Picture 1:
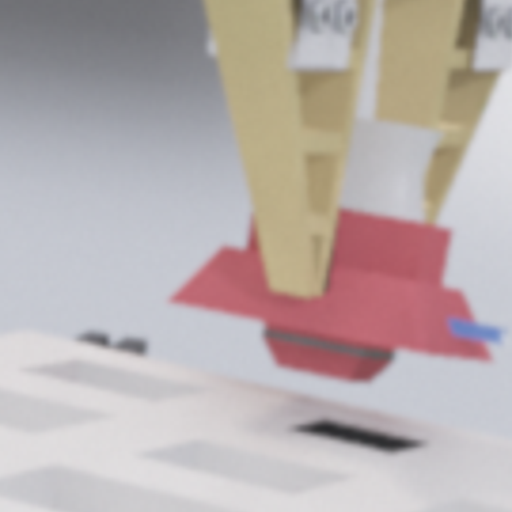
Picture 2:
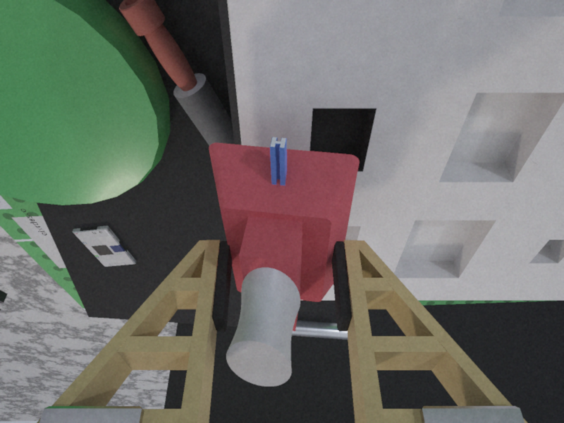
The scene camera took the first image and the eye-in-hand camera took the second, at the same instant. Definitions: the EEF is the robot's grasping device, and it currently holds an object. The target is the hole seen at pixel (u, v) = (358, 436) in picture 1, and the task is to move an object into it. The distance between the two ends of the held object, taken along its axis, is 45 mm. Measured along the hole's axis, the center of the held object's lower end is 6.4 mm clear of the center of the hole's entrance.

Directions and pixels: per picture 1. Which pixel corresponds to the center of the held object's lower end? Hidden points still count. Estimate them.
(323, 375)

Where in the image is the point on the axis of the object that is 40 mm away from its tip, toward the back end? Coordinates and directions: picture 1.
(365, 148)

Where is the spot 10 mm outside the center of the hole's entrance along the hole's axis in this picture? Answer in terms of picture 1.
(365, 379)

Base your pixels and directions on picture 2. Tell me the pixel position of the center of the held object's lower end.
(288, 199)

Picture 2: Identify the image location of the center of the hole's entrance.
(339, 142)

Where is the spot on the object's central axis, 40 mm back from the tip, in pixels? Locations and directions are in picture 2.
(263, 344)

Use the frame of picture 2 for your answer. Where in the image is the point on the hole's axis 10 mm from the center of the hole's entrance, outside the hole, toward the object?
(343, 171)

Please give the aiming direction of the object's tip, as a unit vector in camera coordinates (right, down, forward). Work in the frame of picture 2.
[0.14, -0.78, 0.61]

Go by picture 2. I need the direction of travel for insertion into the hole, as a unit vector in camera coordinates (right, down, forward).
[0.00, -0.79, 0.62]

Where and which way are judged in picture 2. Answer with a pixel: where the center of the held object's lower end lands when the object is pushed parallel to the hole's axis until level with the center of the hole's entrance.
(287, 182)

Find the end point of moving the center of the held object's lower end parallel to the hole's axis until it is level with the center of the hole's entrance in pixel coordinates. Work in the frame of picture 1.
(318, 410)

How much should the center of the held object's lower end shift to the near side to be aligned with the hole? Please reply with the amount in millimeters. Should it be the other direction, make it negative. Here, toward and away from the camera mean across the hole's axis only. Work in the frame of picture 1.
18.2

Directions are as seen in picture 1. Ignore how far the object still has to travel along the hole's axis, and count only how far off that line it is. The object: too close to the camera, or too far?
Too far

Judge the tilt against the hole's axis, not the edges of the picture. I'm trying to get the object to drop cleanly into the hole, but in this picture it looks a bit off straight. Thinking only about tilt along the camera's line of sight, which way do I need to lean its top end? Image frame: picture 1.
Toward the camera

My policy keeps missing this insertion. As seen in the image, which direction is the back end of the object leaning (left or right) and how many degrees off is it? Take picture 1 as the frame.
Right, 3.3 degrees

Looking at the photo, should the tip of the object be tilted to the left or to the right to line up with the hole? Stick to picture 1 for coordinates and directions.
To the right.

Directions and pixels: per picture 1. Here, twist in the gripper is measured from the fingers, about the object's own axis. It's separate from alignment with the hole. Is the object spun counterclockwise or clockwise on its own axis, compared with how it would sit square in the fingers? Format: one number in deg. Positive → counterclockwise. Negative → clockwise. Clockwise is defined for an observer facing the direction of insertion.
0.9
